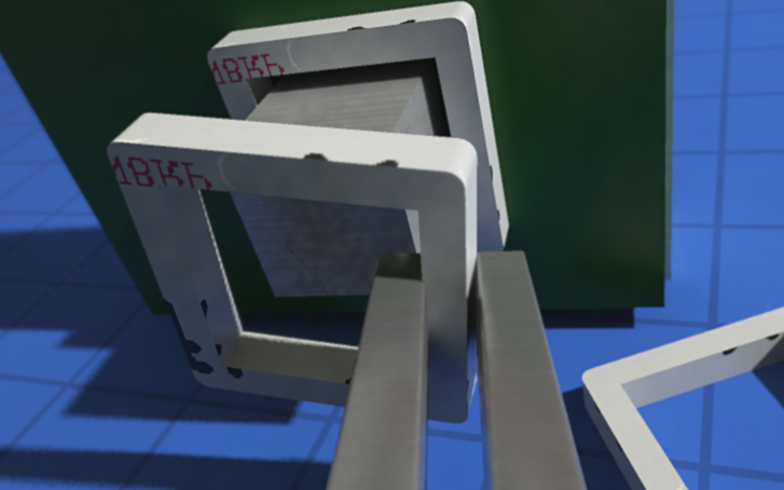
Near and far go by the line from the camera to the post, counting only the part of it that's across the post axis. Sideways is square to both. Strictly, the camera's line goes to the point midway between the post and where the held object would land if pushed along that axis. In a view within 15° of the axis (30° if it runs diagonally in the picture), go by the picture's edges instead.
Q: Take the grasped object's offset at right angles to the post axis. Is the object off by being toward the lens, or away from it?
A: Toward the lens, 1 mm.
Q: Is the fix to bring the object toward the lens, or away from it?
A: Away from the lens, 1 mm.
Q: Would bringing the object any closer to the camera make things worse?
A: Yes
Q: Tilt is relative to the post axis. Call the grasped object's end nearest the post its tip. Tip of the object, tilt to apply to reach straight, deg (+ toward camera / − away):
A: -2°
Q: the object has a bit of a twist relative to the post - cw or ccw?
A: cw
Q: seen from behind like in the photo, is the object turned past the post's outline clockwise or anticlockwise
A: clockwise
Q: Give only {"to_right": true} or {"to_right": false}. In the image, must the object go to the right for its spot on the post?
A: {"to_right": false}
